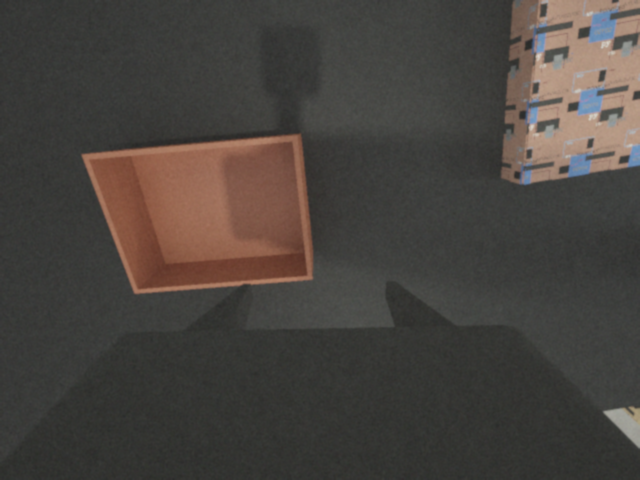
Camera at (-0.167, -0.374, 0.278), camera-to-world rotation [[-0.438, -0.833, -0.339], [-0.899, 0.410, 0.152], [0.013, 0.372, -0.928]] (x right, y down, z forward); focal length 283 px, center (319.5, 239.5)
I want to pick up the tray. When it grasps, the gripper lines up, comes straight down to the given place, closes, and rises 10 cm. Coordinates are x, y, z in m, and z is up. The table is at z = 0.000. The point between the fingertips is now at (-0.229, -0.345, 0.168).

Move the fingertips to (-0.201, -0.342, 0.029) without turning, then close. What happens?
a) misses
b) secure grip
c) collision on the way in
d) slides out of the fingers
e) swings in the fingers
b
